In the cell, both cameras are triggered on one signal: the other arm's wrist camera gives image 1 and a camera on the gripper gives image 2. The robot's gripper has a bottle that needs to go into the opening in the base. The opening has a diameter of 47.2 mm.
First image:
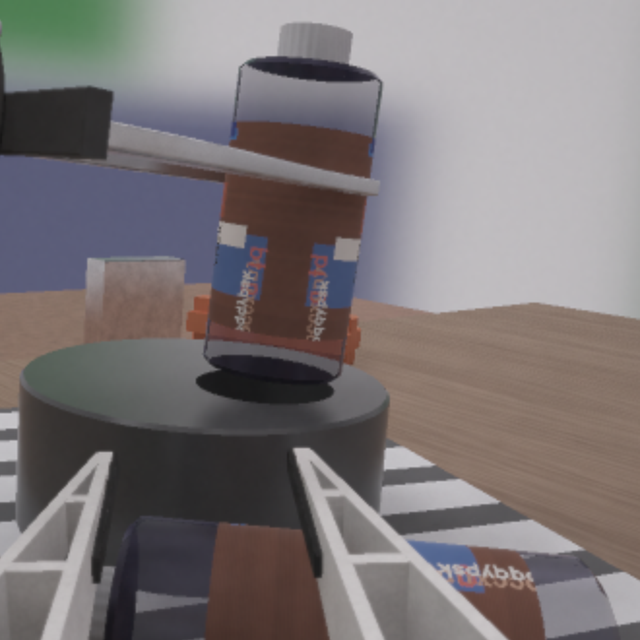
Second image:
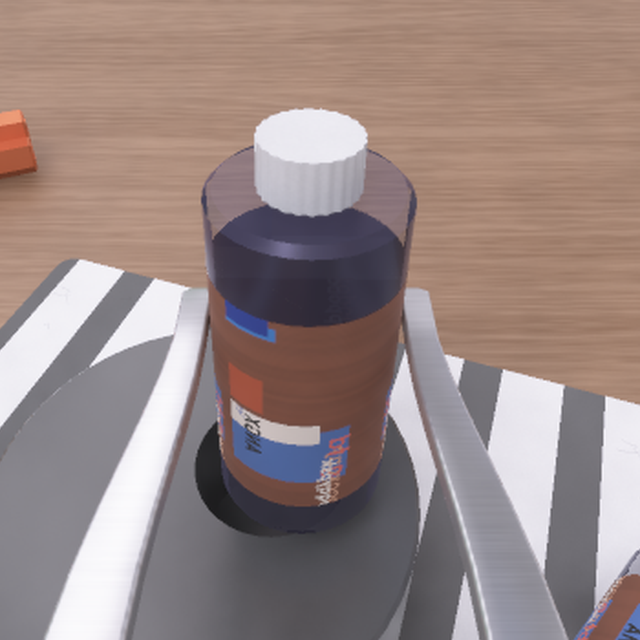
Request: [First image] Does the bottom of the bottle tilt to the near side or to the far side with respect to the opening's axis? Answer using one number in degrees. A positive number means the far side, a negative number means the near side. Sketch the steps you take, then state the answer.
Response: If it were straight, the bottle would be seen about 77° from end-on
It's seen about 79° from end-on
Its top leans 79 - 77 = 2° to the far side, so its bottom points to the near side
Answer: -2

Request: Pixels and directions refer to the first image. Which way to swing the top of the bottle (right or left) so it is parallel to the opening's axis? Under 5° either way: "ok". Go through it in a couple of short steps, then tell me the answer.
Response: Bottom at x=271, y=368
50 mm back along its center line: x=291, y=216
If it were straight, that would be at x=282, y=215
The difference has a component of 9.6 px right
At about 3.15 px/mm, that's 9.6 / 3.15 = 3.0 mm
Its top leans asin(3.0 / 50) = 3° that way, so its bottom points left
Answer: ok

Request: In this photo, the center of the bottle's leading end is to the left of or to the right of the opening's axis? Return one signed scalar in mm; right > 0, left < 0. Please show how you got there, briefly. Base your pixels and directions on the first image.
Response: Bottom at x=271, y=368, opening at x=264, y=384
Gap along the axis ≈ 8.1 mm
Pushed straight in, it lands at x=269, y=393
Its miss has a component of 5.3 px right
Scale that way ≈ 3.0 px/mm
Offset = 5.3 / 3.0 = 1.8 mm
Answer: 1.8

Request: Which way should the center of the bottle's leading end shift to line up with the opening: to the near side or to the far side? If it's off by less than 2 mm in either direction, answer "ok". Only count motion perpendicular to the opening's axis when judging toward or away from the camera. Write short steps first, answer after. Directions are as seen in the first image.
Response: The first image: bottom at x=271, y=368, opening at x=264, y=384
The second image: bottom at x=300, y=464, opening at x=273, y=462
Let g be the gap along the axis, d the offset away from the first image's camera, and s the offset to the right in the first image
s ≈ 1.8 mm
In the first image it looks 5.4 mm out along the axis: 0.97 g + 0.24 d = 5.4
In the second image it looks 8.0 mm across the axis (right is positive): -0.64 d + 0.77 s = 8.0
Solving: g = 8.1 mm, d = -10.3 mm
Answer: Far side
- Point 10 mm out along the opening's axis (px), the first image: x=266, y=356
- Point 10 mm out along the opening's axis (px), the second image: x=272, y=443
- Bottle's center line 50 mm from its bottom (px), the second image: x=304, y=341
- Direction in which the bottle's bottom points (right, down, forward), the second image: [-0.02, 0.80, 0.60]
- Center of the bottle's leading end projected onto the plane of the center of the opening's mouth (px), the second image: x=301, y=480
